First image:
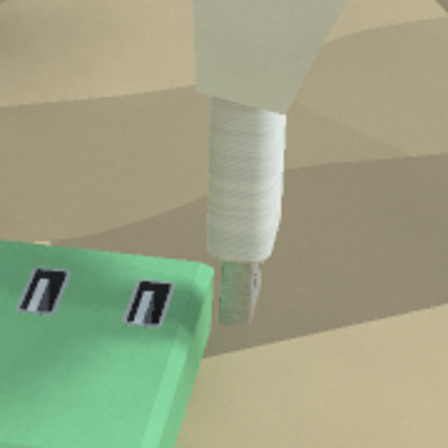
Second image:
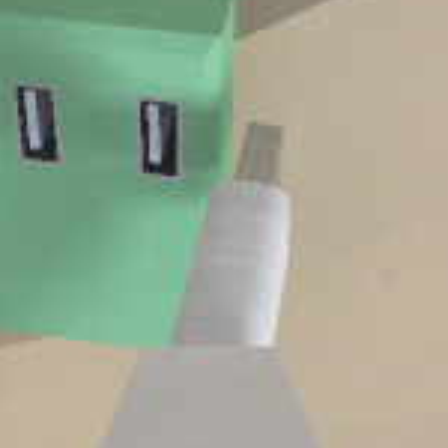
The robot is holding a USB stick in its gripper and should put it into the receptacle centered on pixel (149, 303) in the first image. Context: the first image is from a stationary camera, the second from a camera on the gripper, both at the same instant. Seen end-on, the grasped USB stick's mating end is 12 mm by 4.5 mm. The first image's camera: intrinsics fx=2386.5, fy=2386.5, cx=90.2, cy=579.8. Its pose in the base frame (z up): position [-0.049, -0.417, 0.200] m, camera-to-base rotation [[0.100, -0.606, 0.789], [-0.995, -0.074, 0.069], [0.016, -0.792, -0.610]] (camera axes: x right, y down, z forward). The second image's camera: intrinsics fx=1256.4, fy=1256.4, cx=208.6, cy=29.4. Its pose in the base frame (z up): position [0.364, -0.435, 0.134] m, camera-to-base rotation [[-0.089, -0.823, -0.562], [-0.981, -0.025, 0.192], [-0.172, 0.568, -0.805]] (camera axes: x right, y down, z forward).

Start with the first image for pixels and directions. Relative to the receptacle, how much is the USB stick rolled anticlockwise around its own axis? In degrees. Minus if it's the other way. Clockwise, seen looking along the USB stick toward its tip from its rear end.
0
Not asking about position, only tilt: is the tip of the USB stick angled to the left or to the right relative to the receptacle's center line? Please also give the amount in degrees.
right, 1°
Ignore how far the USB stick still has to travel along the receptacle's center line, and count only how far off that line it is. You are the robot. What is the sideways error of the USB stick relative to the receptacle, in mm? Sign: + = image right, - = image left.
+14 mm
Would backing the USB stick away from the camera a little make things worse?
No
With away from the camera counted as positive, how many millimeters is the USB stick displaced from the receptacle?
-2 mm
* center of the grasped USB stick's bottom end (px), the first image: (240, 304)
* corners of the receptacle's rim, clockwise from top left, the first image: (140, 281), (171, 284), (157, 326), (125, 322)
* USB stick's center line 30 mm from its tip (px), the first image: (248, 125)
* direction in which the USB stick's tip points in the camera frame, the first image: [0.00, 0.77, 0.64]
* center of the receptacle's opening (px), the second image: (159, 138)
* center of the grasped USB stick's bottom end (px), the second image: (264, 158)
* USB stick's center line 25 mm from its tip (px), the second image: (230, 311)
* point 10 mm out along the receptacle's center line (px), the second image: (142, 191)
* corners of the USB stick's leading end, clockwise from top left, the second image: (247, 120), (284, 125), (280, 195), (246, 190)
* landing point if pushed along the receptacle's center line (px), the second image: (266, 150)
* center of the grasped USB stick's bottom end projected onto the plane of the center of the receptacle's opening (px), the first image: (240, 313)
